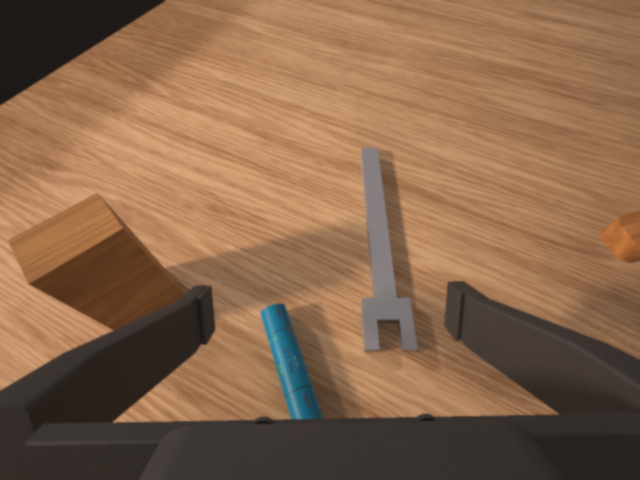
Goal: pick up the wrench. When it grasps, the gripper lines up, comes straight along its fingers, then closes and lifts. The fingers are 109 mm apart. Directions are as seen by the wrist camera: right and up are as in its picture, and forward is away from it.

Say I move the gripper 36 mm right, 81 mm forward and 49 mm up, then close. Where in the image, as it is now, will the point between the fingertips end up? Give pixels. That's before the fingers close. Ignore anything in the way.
(376, 214)

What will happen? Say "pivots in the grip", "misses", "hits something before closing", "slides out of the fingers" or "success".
success

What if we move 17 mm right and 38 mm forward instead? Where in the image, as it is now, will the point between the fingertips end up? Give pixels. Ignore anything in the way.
(356, 293)

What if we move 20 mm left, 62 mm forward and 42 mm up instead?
(295, 223)
